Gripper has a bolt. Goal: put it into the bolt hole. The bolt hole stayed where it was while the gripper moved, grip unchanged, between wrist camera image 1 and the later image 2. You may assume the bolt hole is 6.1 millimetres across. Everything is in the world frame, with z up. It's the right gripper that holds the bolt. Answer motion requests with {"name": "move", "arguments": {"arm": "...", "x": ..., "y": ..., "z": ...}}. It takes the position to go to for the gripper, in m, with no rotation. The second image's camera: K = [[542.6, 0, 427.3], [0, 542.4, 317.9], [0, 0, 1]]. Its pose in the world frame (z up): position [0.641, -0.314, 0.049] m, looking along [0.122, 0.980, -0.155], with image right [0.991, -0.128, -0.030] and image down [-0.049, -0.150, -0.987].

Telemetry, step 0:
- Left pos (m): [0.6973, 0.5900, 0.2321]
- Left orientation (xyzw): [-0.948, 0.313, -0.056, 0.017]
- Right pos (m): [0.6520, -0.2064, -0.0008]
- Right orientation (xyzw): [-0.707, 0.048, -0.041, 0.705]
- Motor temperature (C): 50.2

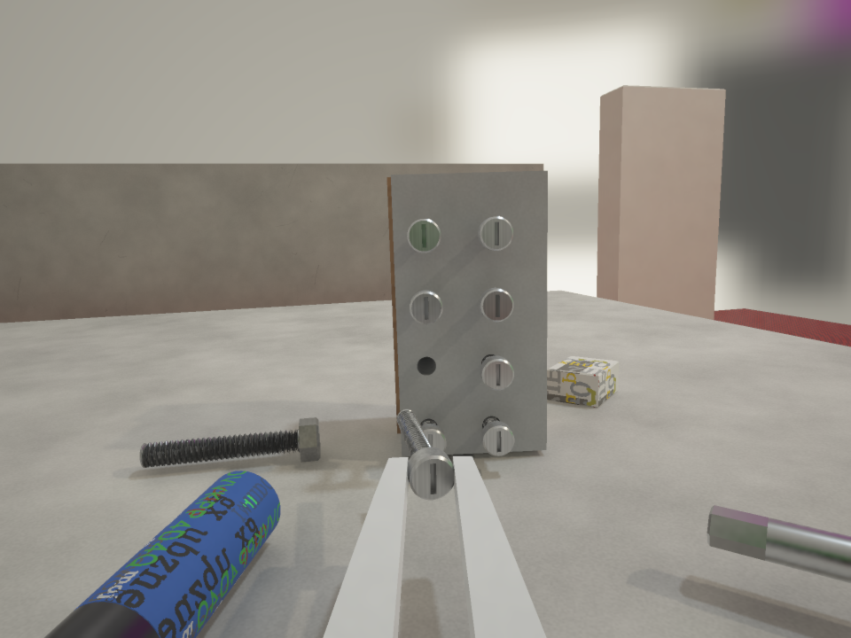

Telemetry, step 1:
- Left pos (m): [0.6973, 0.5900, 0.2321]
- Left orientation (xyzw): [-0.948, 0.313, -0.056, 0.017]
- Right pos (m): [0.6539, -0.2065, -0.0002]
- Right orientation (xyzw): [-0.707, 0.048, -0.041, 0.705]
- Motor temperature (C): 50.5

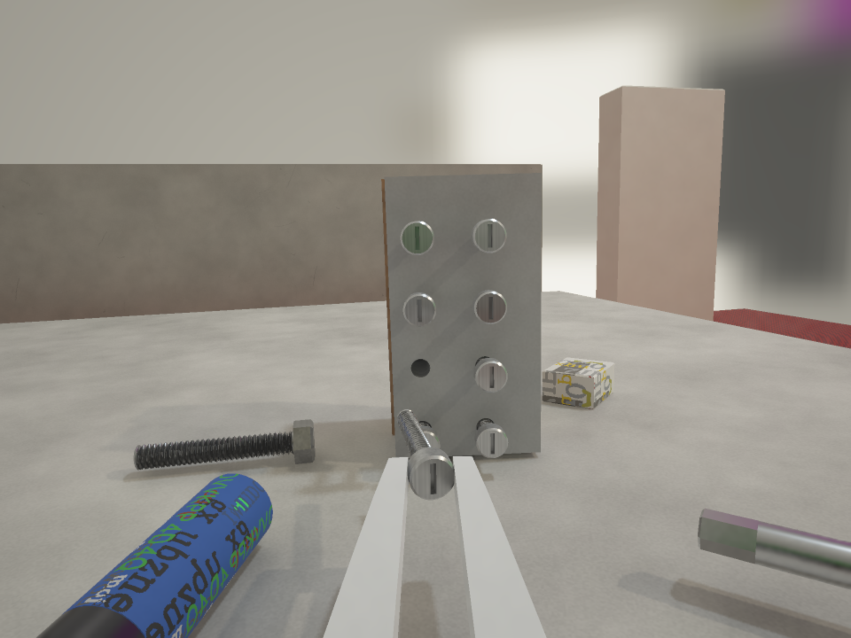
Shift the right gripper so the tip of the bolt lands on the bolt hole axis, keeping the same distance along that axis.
{"name": "move", "arguments": {"arm": "right", "x": 0.6588, "y": -0.2069, "z": 0.0056}}
